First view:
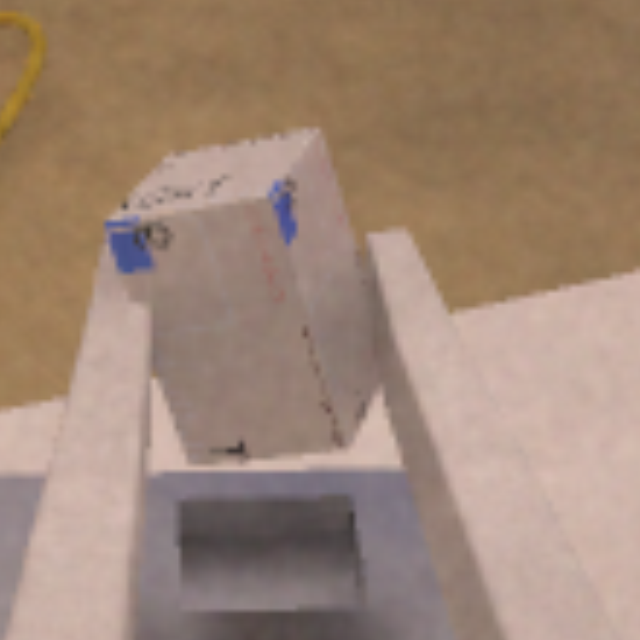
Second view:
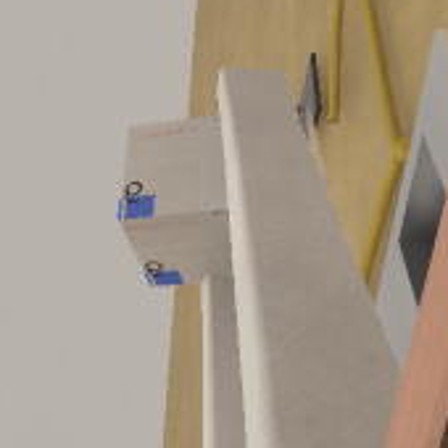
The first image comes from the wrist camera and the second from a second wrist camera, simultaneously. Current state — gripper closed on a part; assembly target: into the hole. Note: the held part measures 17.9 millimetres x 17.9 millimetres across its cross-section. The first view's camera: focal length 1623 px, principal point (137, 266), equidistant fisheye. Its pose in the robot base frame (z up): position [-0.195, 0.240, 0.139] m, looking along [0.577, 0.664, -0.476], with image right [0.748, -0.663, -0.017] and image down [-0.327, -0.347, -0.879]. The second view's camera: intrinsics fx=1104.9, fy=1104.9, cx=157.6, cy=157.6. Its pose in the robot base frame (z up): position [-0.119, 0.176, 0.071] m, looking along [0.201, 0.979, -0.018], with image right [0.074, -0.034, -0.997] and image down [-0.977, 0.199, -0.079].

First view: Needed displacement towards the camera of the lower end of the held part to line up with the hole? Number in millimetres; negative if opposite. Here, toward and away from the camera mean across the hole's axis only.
+4.4
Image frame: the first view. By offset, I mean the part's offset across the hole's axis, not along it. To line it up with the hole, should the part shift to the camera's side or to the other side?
the camera's side
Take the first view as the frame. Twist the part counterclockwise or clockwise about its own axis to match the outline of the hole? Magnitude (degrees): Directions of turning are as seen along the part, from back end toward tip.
21 degrees counterclockwise
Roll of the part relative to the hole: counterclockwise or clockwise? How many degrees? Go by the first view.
21 degrees clockwise
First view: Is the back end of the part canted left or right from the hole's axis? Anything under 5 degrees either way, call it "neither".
Left
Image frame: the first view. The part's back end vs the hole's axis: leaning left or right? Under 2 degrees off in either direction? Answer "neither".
Left
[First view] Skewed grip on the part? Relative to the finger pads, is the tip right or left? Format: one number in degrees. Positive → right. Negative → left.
+17
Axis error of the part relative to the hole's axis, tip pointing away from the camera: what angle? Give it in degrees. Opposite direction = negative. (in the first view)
-6
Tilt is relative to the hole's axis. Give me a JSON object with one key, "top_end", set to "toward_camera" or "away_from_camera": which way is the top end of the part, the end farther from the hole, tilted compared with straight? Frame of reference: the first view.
{"top_end": "away_from_camera"}
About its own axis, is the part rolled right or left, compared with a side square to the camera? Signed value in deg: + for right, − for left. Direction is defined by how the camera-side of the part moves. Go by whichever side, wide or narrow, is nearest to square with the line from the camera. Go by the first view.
-25
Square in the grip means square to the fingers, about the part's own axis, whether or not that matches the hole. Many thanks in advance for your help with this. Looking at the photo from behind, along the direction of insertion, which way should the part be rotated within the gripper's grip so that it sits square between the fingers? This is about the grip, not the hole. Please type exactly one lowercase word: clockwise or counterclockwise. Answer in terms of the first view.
counterclockwise
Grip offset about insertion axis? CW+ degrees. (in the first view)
+22°
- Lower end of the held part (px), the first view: (293, 415)
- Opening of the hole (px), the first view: (270, 551)
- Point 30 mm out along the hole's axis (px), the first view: (278, 313)
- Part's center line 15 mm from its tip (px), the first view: (252, 290)
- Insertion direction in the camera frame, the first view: [0.02, 0.88, 0.48]
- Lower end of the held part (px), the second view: (319, 187)
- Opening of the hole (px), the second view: (421, 223)
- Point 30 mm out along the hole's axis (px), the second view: (218, 207)
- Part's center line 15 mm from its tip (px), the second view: (221, 198)
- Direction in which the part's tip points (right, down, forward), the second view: [0.96, -0.12, -0.25]
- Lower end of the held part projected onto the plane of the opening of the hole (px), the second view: (419, 195)
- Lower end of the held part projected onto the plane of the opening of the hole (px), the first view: (288, 527)
